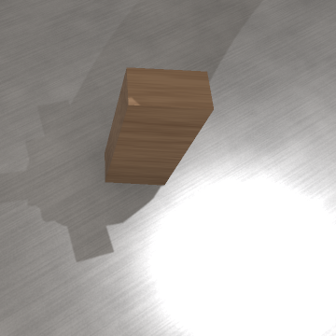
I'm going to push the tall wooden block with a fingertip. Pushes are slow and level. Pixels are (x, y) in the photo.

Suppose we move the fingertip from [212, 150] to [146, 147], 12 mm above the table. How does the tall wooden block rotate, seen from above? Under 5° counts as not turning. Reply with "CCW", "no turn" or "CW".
CCW
